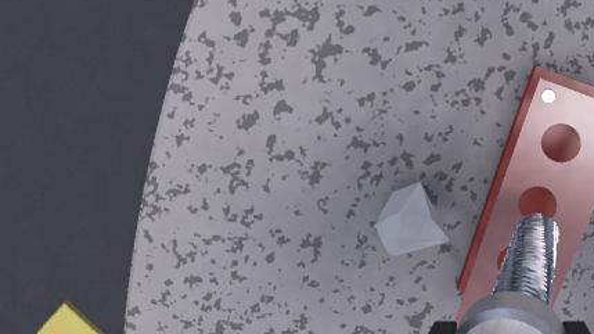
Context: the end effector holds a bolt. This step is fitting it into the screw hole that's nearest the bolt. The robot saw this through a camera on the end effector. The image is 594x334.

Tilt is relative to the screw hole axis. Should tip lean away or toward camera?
toward
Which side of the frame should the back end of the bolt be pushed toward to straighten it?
Right
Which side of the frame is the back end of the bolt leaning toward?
Left
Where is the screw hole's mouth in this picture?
x=537, y=205
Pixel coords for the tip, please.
x=536, y=232
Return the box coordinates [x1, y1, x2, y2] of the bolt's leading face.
[517, 213, 556, 251]
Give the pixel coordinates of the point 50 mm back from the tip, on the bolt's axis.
x=525, y=282
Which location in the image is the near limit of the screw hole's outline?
x=537, y=186
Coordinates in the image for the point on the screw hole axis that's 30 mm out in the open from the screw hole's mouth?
x=537, y=226
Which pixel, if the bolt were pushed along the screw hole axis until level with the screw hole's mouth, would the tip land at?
x=537, y=208
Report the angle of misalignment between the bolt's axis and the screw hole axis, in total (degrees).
4°
